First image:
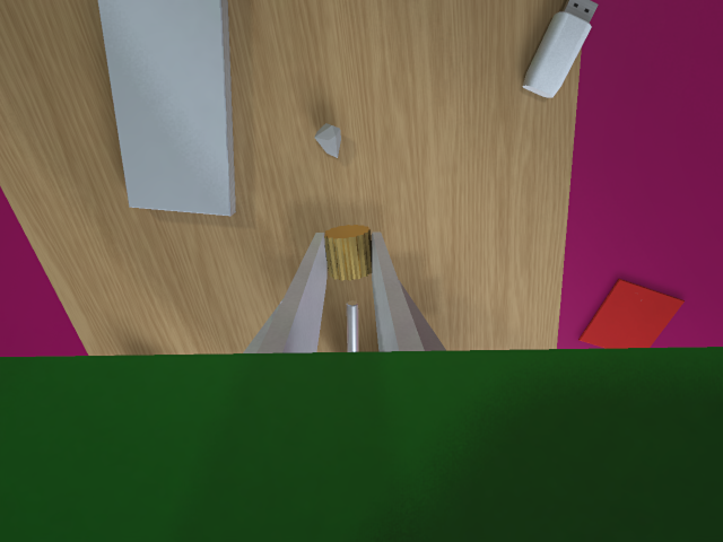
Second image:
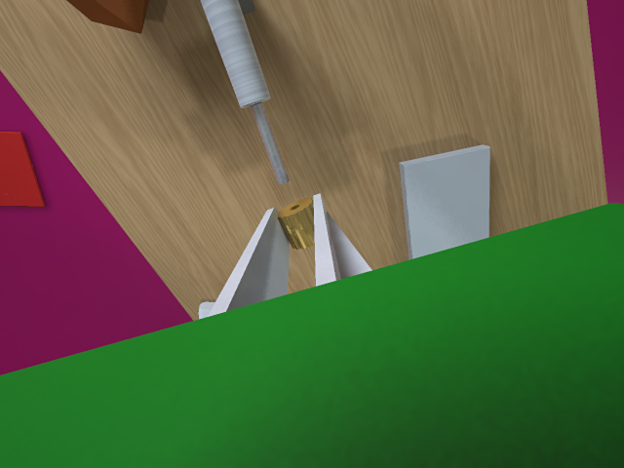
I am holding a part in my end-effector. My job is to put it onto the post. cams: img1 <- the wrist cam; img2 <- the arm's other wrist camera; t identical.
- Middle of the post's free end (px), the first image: (352, 302)
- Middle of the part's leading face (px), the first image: (351, 271)
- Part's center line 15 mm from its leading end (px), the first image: (347, 238)
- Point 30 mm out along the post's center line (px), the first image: (351, 237)
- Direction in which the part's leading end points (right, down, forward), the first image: [0.10, 0.92, 0.38]
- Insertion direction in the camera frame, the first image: [0.00, 0.92, 0.38]
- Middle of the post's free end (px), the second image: (284, 182)
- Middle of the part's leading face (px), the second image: (294, 207)
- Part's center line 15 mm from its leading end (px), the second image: (306, 233)
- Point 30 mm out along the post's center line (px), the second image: (304, 239)
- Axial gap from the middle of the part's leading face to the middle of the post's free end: 13.8 mm
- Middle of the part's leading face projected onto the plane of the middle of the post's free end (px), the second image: (285, 180)
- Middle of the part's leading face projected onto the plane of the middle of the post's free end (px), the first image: (351, 299)
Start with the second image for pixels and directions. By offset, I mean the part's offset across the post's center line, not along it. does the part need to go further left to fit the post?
yes
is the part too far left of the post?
no
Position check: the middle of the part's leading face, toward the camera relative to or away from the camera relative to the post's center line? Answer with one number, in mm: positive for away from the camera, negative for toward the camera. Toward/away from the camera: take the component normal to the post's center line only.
+3.3
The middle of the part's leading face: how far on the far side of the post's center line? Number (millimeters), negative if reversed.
+3.3
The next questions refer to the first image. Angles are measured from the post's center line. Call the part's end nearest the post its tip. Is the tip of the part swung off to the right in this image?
Yes.
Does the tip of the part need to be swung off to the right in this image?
No.
